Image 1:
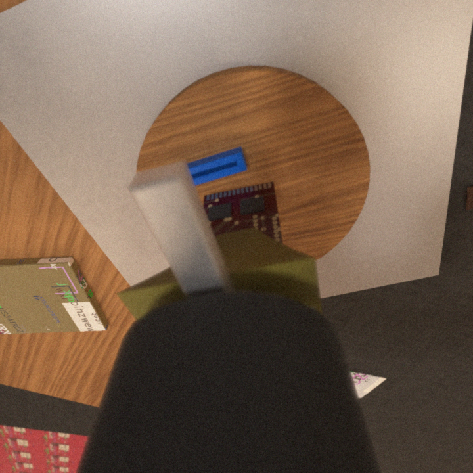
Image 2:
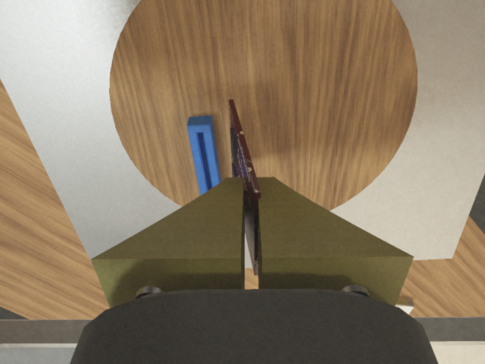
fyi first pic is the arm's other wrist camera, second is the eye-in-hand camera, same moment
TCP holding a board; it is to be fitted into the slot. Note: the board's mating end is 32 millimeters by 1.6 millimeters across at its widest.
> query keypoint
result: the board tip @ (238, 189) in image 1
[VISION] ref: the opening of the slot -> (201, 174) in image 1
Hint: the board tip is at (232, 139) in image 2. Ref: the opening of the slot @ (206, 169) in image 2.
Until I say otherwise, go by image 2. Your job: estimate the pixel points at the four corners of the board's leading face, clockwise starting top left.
(228, 99), (233, 98), (236, 173), (231, 174)
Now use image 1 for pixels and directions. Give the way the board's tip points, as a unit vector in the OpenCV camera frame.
[-0.01, -0.74, 0.68]
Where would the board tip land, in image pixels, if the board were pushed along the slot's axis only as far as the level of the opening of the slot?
(238, 188)
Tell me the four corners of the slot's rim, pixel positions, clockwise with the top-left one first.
(167, 182), (236, 162), (237, 166), (169, 186)
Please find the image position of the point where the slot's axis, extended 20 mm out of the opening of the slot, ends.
(196, 198)
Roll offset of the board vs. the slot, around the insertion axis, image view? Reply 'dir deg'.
cw 3
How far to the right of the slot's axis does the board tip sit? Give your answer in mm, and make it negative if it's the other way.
+16.9
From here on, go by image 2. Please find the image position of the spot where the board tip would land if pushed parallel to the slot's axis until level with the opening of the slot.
(232, 138)
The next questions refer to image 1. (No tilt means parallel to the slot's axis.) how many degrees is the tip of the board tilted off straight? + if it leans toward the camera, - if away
+9°
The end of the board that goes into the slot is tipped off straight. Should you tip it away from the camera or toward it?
away
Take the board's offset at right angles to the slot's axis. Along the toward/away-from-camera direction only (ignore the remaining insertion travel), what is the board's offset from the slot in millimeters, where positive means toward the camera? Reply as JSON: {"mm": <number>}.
{"mm": -5.0}
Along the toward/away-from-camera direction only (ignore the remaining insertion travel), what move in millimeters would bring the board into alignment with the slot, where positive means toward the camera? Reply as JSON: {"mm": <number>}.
{"mm": 5.0}
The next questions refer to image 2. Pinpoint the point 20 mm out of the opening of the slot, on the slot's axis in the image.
(201, 203)
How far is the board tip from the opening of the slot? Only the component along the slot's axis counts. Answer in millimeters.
0.7 mm
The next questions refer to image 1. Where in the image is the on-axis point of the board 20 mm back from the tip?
(239, 220)
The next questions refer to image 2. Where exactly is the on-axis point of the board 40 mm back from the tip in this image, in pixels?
(251, 215)
